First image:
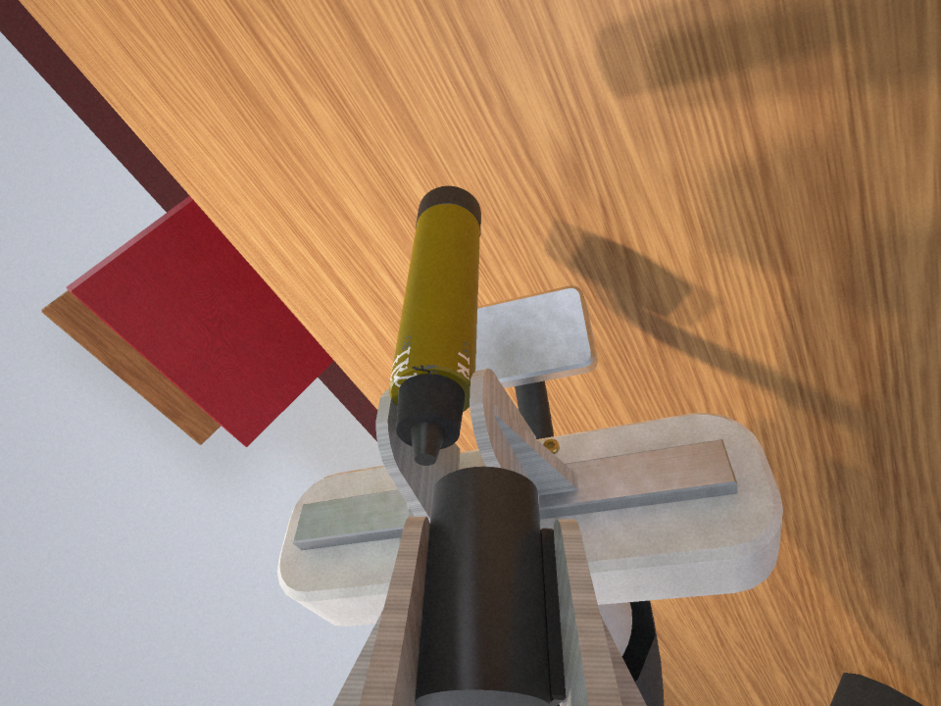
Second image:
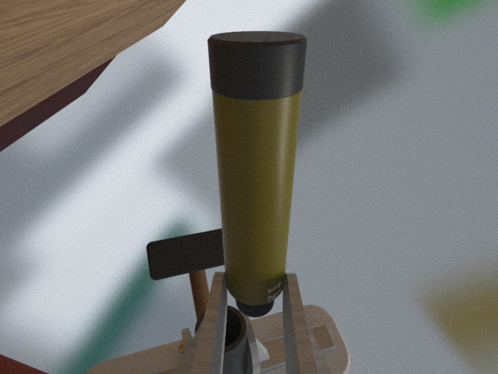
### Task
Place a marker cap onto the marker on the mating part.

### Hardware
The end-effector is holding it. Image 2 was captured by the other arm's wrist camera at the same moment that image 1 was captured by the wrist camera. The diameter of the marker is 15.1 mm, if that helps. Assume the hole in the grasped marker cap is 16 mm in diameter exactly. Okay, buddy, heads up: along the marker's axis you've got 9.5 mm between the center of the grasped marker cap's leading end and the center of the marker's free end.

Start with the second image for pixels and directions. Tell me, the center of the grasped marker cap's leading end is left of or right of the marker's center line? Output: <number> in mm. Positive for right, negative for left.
-13.0
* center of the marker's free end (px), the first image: [425, 459]
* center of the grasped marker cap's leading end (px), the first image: [485, 493]
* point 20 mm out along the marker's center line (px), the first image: [415, 554]
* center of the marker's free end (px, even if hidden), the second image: [254, 311]
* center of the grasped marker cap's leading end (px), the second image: [220, 326]
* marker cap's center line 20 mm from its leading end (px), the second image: [223, 354]
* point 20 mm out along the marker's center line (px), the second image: [254, 341]
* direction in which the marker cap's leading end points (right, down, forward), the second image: [-0.01, -0.84, -0.55]
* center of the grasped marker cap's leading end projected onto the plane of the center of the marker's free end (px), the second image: [219, 311]
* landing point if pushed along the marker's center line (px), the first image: [485, 450]
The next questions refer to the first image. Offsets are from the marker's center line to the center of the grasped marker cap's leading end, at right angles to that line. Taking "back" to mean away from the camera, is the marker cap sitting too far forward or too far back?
too far forward
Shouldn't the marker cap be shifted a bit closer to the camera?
No
